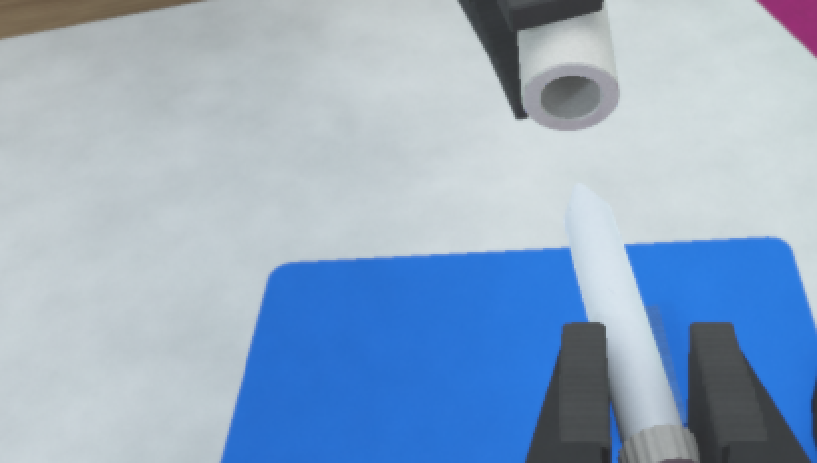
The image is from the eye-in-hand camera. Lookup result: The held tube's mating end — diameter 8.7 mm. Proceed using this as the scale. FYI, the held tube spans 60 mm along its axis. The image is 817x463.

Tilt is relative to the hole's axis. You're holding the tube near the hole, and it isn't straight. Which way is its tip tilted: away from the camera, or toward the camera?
away
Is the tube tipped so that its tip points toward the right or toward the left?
Its tip points toward the left.
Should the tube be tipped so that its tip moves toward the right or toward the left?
Its tip should move toward the right.
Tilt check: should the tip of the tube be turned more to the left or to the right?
right
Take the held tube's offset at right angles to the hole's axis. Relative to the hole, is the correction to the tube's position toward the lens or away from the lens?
Toward the lens
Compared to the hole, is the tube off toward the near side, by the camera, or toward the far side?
Toward the far side, 1.7 mm.
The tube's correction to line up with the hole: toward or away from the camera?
Toward
